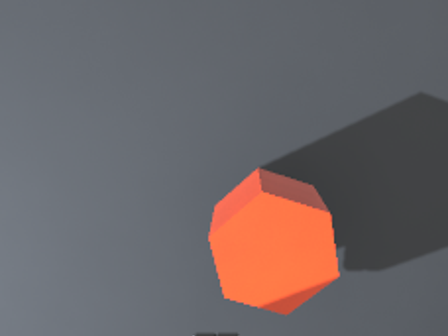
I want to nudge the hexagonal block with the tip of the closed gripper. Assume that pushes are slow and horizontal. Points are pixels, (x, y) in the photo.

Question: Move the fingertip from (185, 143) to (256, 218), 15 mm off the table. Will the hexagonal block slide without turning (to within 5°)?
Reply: Yes
